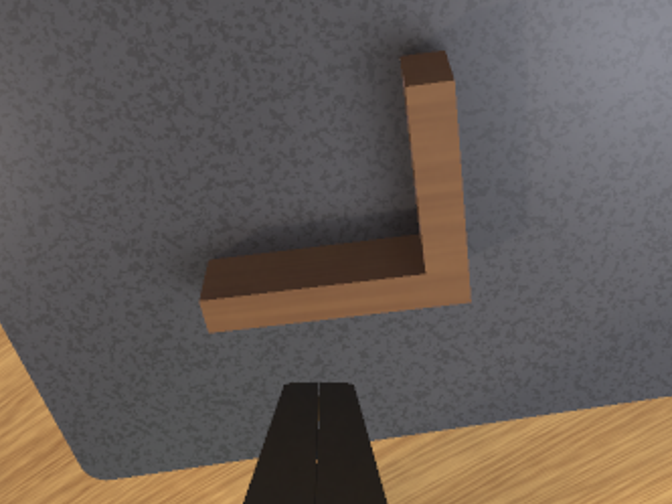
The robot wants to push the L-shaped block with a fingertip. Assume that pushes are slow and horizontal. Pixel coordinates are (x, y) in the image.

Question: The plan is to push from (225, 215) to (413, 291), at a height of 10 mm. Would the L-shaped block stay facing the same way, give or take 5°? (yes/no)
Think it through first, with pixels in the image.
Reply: In the image, it goes mostly right.
The center of mass is at (375, 234).
The push's line passes below the center of mass.
Pushing right, below the center of mass, turns it counterclockwise.
Answer: no
